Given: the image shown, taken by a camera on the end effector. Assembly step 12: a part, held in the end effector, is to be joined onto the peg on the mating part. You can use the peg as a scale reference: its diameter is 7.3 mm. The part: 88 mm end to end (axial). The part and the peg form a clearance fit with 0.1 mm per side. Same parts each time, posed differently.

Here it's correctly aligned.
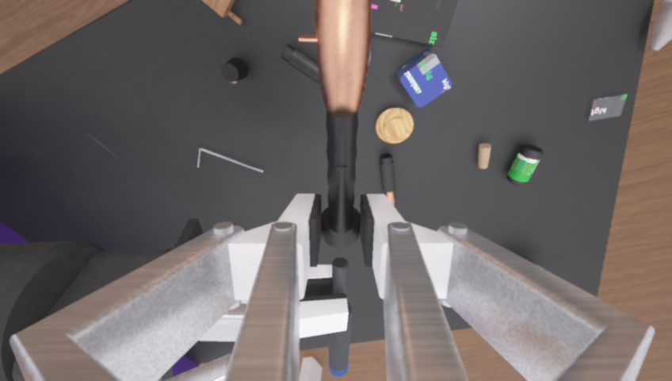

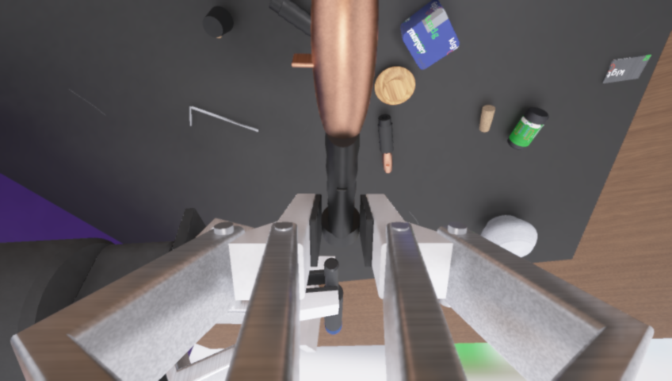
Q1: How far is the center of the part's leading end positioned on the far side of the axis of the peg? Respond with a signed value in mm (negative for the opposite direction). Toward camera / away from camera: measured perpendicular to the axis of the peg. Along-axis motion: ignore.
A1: 2.5
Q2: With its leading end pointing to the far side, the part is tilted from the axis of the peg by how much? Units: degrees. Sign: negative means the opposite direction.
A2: 0.0
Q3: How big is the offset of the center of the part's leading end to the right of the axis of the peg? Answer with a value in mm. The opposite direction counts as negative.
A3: 4.1
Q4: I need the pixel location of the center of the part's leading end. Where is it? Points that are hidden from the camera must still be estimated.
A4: (340, 230)

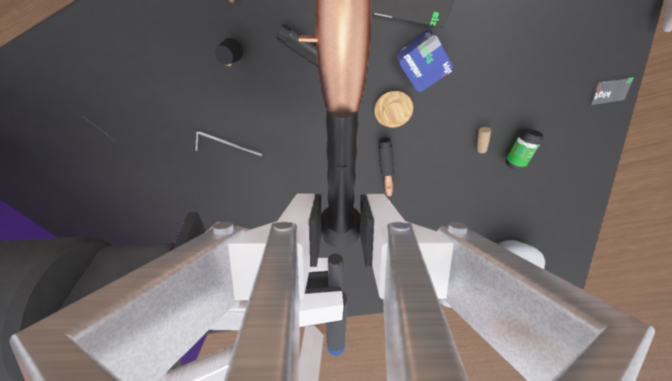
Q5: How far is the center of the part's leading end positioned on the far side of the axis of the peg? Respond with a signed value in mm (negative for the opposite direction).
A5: -2.3
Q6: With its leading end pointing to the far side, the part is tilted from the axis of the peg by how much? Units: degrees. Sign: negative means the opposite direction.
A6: -5.1
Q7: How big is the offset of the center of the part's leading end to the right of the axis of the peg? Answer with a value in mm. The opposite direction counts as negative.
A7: 2.3
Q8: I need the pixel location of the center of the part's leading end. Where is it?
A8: (340, 233)

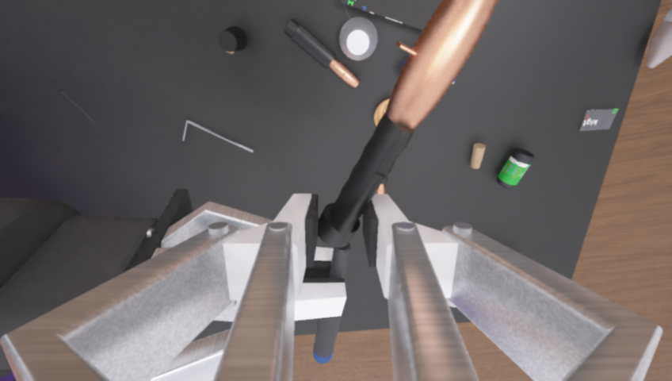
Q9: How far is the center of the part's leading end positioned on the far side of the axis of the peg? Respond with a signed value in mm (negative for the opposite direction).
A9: -0.9
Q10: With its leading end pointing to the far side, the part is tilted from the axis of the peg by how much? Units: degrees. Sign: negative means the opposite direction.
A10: -2.6
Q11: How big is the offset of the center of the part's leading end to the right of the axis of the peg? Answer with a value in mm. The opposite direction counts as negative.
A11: -4.8
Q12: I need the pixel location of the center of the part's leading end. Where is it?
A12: (332, 232)

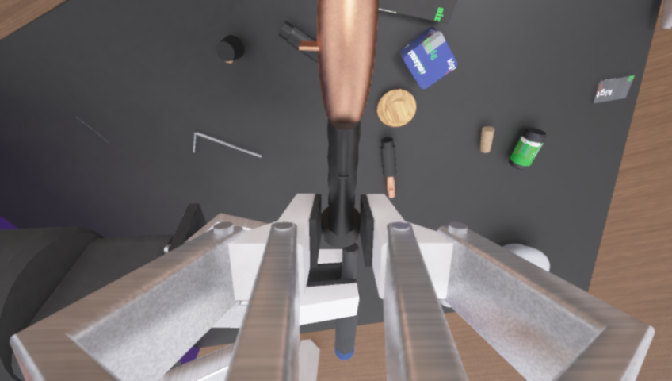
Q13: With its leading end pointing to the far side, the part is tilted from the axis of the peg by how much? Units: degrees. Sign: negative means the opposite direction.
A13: 3.3
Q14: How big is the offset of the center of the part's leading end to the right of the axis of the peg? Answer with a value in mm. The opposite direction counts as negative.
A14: -4.6
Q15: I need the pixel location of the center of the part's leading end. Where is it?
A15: (340, 232)

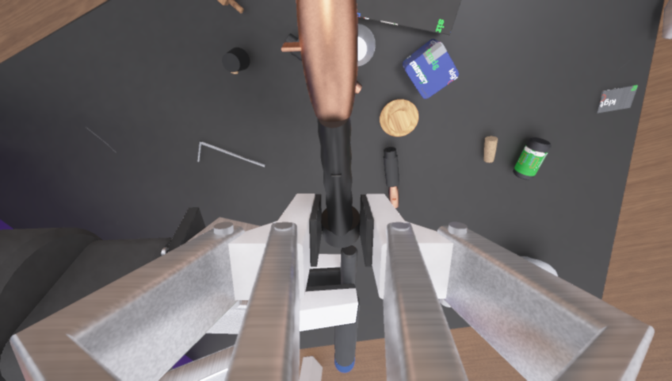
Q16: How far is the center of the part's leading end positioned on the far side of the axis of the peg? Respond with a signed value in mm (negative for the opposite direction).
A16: 1.9
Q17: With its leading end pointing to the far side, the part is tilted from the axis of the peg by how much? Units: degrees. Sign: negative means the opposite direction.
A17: 5.2
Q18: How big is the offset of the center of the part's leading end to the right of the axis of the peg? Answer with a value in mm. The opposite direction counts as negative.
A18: -3.6
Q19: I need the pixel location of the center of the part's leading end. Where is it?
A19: (341, 232)

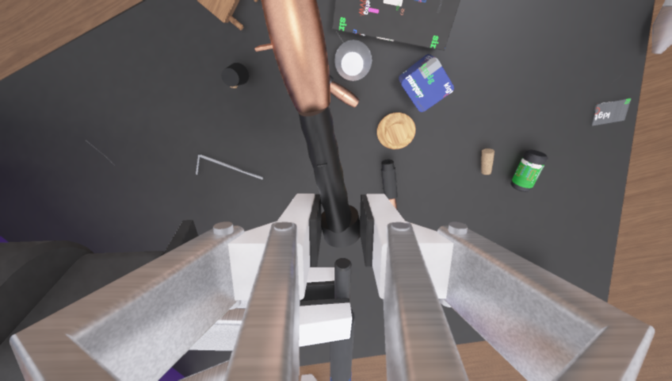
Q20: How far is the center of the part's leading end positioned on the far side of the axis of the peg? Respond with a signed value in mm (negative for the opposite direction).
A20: 4.6
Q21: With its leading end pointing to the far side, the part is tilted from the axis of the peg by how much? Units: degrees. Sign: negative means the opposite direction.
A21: 0.7
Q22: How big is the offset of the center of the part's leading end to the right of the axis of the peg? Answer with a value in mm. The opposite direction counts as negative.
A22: -0.3
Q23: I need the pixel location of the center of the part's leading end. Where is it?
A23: (342, 233)

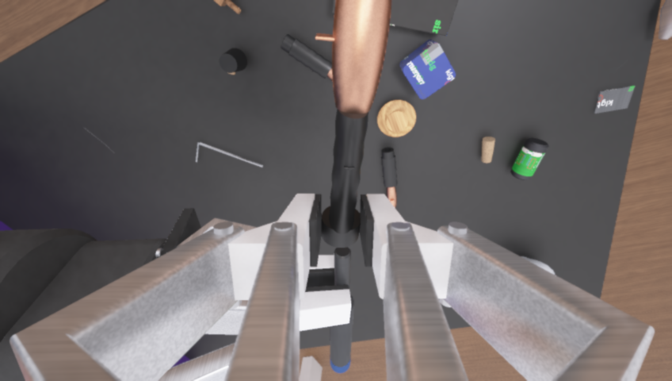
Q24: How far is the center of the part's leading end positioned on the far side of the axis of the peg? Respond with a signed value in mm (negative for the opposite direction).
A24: 1.2
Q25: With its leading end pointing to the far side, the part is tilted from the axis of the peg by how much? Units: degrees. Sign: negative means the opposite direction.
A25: 0.1
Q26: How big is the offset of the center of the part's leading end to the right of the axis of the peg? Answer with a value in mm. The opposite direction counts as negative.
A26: -1.3
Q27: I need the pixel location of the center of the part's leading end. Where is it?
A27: (339, 233)
